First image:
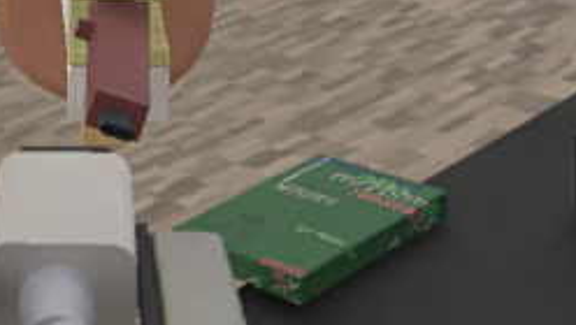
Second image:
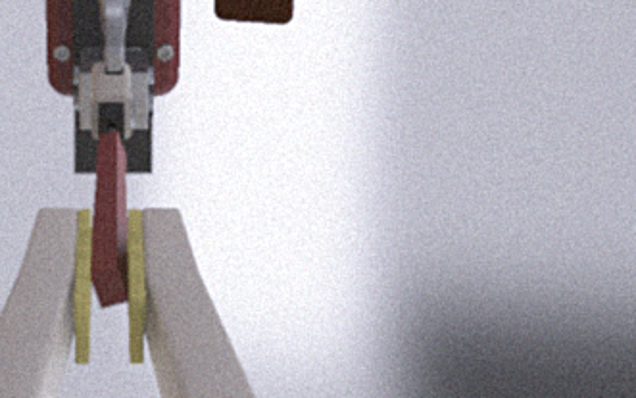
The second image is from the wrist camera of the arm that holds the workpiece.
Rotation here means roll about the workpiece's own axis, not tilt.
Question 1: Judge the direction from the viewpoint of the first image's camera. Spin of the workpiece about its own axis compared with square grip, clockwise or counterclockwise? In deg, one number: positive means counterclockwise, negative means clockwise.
-18
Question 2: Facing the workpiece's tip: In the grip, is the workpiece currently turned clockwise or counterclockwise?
Clockwise
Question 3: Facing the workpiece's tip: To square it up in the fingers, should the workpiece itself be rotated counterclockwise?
Yes
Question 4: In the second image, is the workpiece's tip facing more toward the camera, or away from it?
Away
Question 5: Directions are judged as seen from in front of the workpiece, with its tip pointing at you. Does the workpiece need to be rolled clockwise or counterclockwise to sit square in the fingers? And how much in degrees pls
Counterclockwise, 18 degrees
